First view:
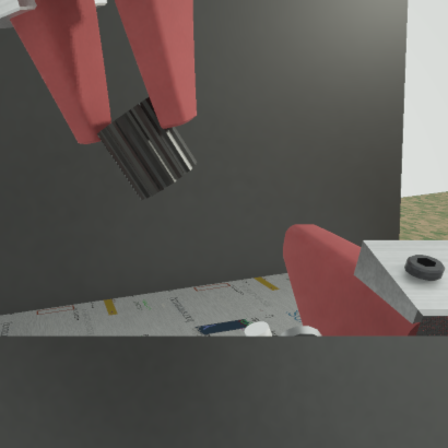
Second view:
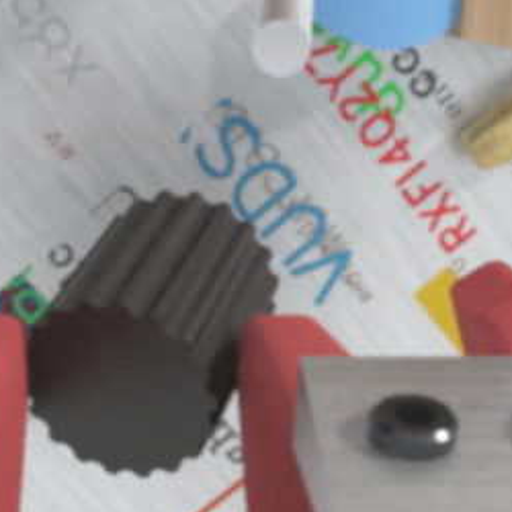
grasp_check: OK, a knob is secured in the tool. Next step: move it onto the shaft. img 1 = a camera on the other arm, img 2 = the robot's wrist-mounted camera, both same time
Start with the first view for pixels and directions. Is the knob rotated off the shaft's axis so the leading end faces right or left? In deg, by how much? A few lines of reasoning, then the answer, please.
Leading end at [168, 181]
10 mm back along its center line: [145, 146]
If it were straight, that would be at [153, 142]
The difference has a component of 8.2 px left
At about 4.19 px/mm, that's 8.2 / 4.19 = 2.0 mm
Its tail end leans asin(2.0 / 10) = 12° that way, so its leading end points right
Answer: right, 12°
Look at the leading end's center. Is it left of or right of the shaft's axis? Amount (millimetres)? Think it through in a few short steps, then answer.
Leading end at [168, 181], shaft at [256, 328]
Gap along the axis ≈ 47.6 mm
Pushed straight on, it lands at [231, 338]
Its miss has a component of 27.0 px left
Scale that way ≈ 3.66 px/mm
Offset = 27.0 / 3.66 = 7.4 mm
Answer: left, 7.4 mm
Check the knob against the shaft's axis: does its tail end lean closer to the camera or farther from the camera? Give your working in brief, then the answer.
If it were straight, the knob would be seen about 78° from end-on
It's seen about 83° from end-on
Its tail end leans 83 - 78 = 5° farther from the camera, so its leading end points closer to the camera
Answer: farther
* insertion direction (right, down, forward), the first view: [0.39, 0.86, 0.33]
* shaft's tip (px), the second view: [281, 48]
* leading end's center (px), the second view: [188, 274]
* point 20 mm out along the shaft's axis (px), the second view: [274, 115]
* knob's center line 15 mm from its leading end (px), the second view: [132, 365]
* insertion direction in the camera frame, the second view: [0.12, -0.57, 0.81]
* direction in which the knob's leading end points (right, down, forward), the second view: [0.33, -0.56, 0.76]
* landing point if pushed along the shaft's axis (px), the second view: [225, 77]
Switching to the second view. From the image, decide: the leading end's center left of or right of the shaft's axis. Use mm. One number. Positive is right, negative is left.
-6.0
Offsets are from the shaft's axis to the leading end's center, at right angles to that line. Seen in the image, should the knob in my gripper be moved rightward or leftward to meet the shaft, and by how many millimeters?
Rightward, 6.0 mm
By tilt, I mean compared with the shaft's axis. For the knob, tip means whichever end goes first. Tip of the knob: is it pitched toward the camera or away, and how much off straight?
Toward, 2°
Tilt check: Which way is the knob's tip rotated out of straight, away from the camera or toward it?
The tip is rotated 2° toward the camera.
